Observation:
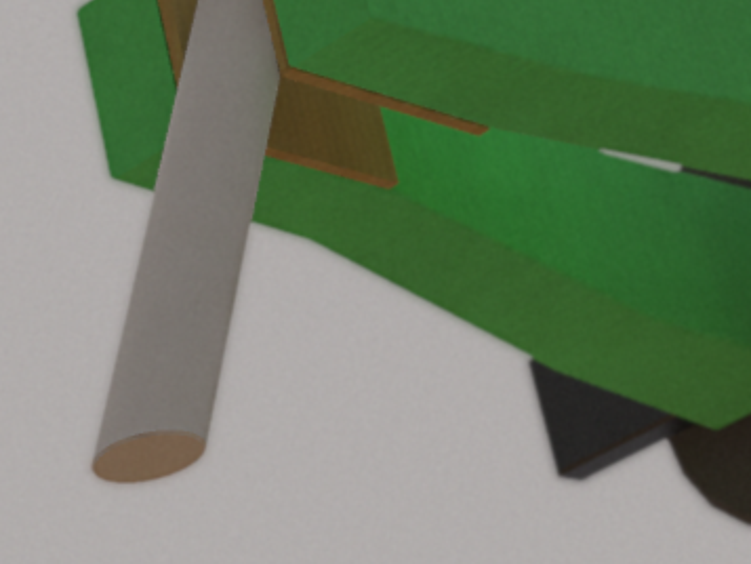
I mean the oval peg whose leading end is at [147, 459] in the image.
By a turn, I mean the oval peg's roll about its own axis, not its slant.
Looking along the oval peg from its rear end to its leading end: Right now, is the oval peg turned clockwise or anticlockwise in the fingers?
anticlockwise
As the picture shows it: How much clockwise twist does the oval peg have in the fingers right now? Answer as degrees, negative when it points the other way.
12
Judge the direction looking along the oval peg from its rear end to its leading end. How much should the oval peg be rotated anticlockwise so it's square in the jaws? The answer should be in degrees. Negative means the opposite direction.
-12
